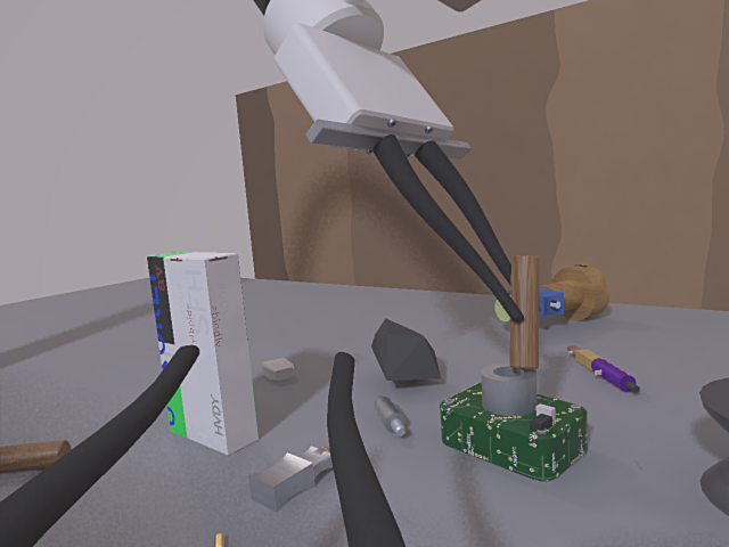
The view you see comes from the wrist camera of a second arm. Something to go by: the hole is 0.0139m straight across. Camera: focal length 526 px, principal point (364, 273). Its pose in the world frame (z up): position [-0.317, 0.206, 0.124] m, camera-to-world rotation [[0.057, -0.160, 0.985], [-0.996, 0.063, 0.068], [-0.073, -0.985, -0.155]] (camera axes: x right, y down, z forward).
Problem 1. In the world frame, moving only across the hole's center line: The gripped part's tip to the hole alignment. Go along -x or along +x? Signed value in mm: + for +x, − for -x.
+1.7

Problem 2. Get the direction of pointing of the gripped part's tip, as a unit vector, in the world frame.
[-0.30, 0.11, -0.95]

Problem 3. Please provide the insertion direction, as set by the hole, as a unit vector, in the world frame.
[0.00, 0.00, -1.00]

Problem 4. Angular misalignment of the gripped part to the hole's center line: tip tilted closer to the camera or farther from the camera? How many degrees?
closer, 18.4°

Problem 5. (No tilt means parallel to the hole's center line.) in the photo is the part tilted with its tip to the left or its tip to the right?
left

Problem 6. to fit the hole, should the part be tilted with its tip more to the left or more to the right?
right

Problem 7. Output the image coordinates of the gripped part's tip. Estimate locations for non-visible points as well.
(523, 368)

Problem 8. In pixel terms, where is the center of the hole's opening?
(508, 371)

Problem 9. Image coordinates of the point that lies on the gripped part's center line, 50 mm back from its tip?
(525, 261)

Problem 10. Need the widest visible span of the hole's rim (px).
31 px

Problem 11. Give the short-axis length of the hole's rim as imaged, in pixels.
10 px

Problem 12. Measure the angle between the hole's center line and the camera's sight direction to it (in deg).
70.1°

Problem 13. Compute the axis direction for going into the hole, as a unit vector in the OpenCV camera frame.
[0.07, 0.99, 0.16]

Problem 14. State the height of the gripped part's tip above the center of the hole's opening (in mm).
2.0 mm

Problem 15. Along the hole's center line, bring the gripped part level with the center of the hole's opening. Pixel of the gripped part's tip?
(524, 372)
